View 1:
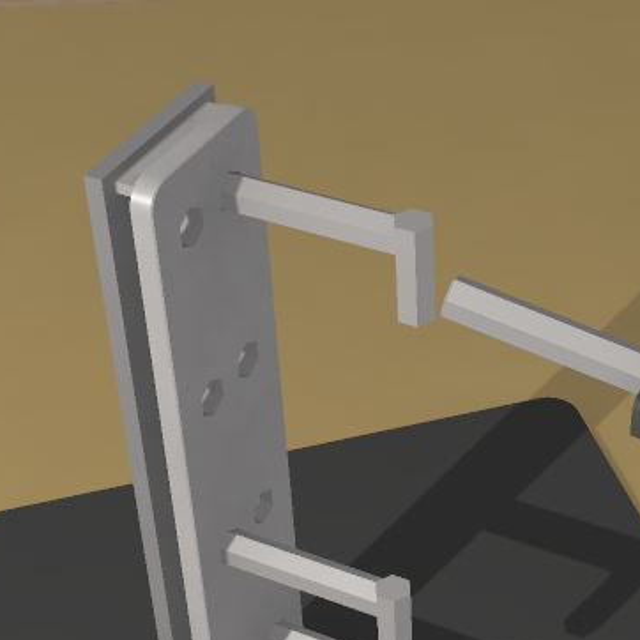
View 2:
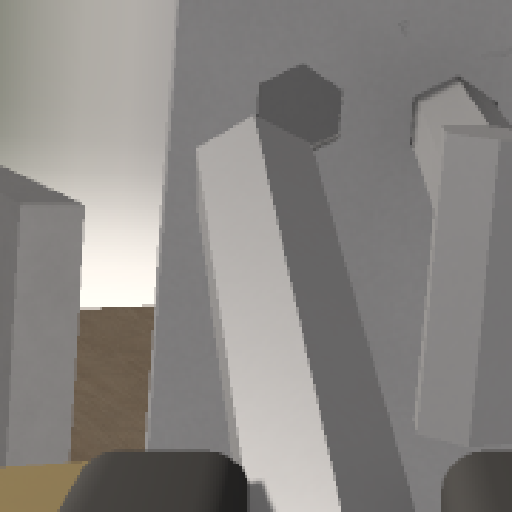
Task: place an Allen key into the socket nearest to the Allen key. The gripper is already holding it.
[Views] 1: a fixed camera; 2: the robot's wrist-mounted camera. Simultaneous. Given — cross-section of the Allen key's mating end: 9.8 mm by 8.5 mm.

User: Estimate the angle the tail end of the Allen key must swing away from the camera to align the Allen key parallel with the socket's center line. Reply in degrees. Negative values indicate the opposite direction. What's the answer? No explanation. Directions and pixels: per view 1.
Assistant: -16
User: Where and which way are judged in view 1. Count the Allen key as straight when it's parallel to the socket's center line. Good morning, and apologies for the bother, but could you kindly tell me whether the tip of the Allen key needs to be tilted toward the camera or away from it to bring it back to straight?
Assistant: Away
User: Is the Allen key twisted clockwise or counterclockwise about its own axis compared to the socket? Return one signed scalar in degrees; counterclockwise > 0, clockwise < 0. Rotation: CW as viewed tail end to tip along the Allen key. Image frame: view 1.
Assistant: 5
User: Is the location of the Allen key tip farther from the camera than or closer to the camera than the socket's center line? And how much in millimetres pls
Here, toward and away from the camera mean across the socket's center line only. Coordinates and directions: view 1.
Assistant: 3.5 mm closer
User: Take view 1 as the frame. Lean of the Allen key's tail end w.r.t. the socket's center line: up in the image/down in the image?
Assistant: Down
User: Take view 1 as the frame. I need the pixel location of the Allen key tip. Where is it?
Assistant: [448, 294]
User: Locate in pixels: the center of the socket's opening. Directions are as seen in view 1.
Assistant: [192, 227]
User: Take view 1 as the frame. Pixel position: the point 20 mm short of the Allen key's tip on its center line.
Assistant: [536, 329]
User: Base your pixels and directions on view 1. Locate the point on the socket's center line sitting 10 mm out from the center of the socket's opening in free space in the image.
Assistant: [229, 237]
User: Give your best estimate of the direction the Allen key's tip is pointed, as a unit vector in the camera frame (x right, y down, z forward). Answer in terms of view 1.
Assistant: [-0.92, -0.38, 0.10]
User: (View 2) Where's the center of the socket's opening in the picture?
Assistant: [299, 111]
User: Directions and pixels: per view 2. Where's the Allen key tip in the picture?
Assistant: [253, 173]
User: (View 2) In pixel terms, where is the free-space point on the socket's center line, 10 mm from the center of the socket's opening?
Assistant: [297, 122]
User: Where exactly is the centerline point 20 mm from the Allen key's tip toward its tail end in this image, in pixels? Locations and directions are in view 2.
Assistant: [279, 296]
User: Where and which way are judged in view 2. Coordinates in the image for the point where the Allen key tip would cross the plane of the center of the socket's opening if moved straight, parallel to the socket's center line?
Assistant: [278, 86]
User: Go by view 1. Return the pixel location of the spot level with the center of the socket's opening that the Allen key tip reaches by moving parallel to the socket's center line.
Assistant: [185, 223]
